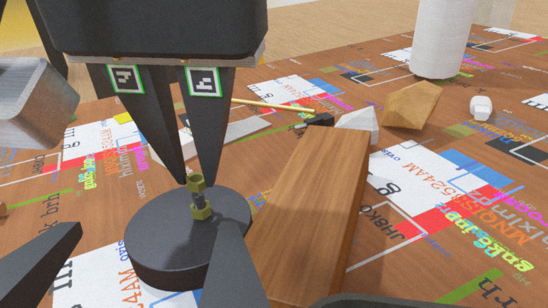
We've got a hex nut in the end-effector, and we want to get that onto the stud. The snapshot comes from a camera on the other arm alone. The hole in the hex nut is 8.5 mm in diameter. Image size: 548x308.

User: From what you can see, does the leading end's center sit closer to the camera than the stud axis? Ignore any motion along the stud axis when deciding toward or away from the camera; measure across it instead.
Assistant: No

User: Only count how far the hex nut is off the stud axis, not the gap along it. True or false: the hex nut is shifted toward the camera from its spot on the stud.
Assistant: False

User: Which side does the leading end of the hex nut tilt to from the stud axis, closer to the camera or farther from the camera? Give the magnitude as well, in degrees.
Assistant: Farther, 4°

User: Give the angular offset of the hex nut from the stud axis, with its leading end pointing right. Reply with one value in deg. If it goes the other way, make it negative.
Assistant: -4

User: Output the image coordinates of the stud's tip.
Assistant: [197, 193]

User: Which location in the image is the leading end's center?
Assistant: [197, 186]

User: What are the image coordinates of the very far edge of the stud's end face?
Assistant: [196, 190]

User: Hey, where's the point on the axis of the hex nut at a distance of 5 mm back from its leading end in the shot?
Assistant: [196, 180]

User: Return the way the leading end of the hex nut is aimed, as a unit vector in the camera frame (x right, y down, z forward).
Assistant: [0.00, 0.83, 0.55]

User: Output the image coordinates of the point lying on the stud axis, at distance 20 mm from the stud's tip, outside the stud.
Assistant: [191, 168]

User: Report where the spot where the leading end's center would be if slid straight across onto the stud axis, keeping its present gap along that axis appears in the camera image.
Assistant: [196, 188]

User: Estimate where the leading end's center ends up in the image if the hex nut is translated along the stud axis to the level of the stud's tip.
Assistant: [198, 191]
